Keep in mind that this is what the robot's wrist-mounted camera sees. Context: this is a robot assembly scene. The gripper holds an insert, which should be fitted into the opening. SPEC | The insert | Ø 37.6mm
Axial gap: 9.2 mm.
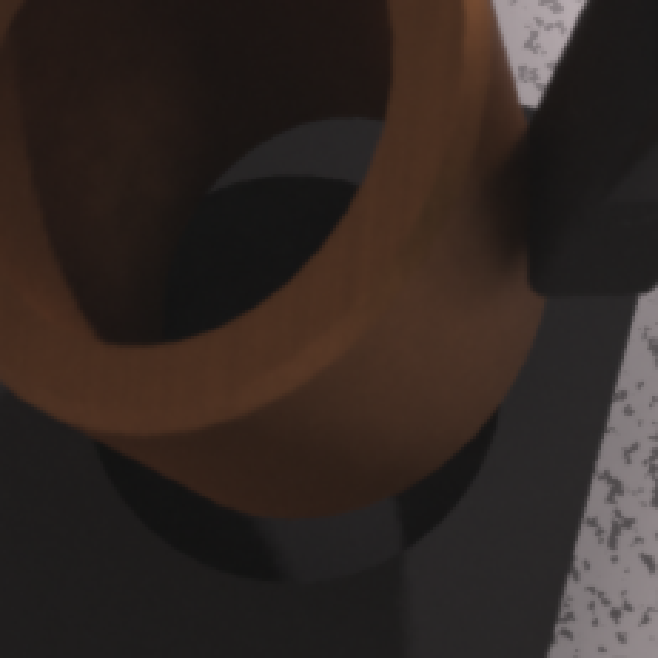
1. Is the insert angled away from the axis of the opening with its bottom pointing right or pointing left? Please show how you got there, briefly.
Bottom at (313, 290)
20 mm back along its center line: (220, 178)
If it were straight, that would be at (339, 139)
The difference has a component of 111.5 px left
At about 15.19 px/mm, that's 111.5 / 15.19 = 7.3 mm
Its tail end leans asin(7.3 / 20) = 21° that way, so its bottom points right
=> Right
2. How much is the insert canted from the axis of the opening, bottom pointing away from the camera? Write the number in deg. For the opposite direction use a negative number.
8
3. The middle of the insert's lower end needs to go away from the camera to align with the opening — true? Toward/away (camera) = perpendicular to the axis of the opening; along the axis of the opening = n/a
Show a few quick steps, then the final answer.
Bottom at (313, 290), opening at (291, 376)
Gap along the axis ≈ 9.2 mm
Pushed straight in, it lands at (305, 340)
Its miss has a component of 37.8 px away from the camera
Scale that way ≈ 10.79 px/mm
Offset = 37.8 / 10.79 = 3.5 mm
=> No
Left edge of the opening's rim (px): (86, 346)
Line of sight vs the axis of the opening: 23 deg
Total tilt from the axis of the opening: 23 deg
